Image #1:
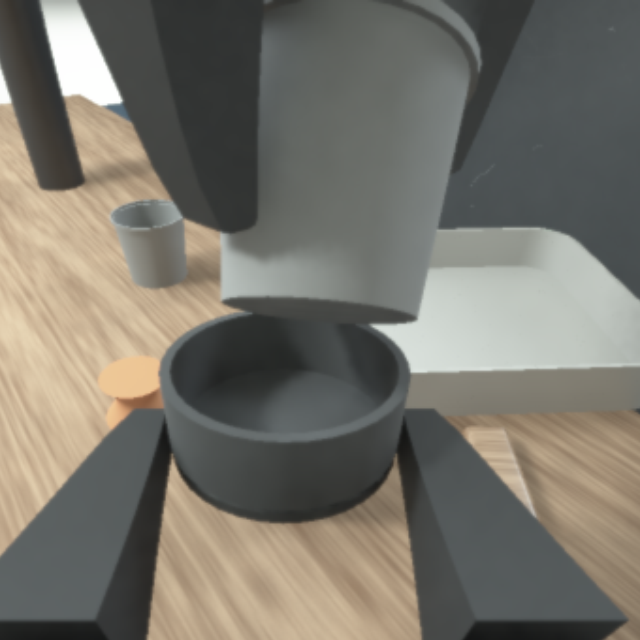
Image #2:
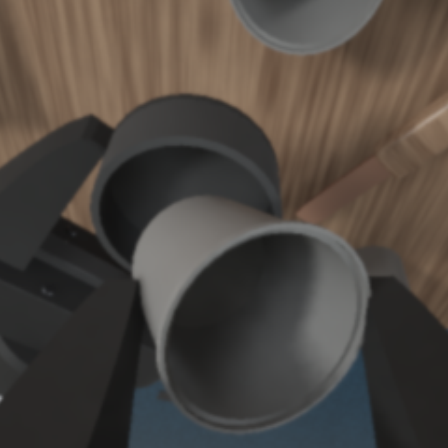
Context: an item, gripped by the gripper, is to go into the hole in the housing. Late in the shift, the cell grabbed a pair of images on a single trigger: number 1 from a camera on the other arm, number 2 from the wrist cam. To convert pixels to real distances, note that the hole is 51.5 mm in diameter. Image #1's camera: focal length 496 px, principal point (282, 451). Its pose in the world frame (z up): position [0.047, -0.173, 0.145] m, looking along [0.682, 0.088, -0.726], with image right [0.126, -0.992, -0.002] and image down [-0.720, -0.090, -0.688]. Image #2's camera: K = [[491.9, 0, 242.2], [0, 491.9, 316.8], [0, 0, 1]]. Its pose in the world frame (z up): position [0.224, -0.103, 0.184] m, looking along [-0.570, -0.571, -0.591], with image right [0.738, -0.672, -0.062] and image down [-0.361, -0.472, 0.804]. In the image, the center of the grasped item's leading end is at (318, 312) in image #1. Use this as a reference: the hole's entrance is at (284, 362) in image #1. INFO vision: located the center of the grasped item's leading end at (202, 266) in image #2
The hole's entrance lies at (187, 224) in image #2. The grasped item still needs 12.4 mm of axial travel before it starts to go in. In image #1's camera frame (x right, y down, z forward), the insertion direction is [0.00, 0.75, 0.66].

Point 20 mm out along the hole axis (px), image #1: (285, 275)
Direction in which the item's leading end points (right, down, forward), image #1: [-0.09, 0.98, 0.17]
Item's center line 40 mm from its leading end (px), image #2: (264, 328)
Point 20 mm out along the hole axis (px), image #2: (182, 271)
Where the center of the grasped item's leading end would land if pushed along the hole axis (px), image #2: (204, 237)
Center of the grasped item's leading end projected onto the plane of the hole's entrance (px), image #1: (315, 363)

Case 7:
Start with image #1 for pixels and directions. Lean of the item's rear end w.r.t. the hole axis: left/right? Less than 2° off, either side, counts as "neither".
Right

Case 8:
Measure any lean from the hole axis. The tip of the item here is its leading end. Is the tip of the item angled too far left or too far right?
Too far left

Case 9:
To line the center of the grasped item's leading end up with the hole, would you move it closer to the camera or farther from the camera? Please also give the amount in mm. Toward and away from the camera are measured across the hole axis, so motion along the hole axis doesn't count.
Farther, 0.5 mm

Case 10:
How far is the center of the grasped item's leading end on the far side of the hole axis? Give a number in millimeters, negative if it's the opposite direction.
-0.5

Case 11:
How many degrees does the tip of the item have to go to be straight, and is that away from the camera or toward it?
32°, away from the camera

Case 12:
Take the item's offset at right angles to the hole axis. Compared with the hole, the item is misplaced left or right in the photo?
Right

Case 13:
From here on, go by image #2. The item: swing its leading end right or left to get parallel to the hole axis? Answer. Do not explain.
Right

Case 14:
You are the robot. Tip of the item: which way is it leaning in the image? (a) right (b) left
b
